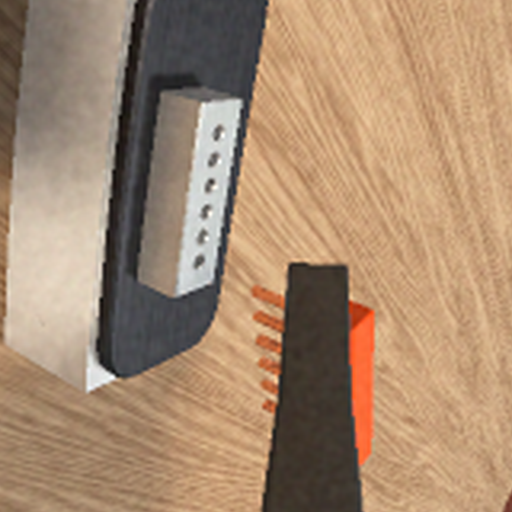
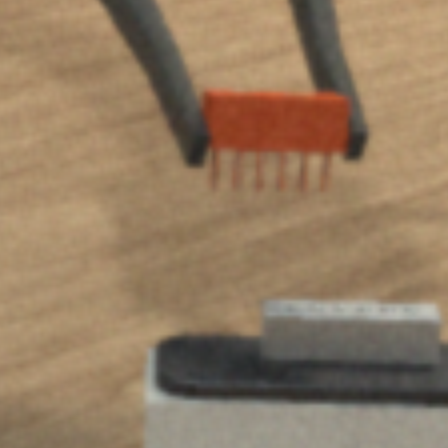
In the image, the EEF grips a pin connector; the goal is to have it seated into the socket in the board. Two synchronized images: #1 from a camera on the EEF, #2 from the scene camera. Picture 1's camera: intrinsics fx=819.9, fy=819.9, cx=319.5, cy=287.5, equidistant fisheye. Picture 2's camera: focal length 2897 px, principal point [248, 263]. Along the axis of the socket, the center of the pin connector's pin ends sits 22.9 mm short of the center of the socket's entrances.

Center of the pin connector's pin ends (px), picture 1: [260, 350]
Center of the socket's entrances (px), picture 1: [208, 199]
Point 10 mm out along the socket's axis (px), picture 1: [252, 215]
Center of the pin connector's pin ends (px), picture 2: [269, 190]
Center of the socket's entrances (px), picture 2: [351, 309]
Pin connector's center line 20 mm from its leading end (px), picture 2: [276, 98]
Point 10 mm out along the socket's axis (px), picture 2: [353, 263]
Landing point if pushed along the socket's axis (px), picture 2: [265, 293]
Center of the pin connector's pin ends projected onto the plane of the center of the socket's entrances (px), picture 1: [159, 302]

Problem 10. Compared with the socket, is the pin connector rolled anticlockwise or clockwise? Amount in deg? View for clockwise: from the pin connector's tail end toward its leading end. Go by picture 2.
Anticlockwise, 18°

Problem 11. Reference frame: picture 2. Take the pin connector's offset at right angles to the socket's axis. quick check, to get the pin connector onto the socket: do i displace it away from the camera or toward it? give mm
toward the camera, 10 mm

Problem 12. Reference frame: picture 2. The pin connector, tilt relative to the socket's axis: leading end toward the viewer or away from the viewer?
Toward

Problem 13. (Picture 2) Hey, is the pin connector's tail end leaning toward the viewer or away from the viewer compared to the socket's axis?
Away

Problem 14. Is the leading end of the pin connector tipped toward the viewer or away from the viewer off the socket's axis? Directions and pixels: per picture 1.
Away

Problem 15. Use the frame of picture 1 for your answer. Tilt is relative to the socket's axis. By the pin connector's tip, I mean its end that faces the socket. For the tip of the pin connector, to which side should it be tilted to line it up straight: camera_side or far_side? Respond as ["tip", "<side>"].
["tip", "camera_side"]
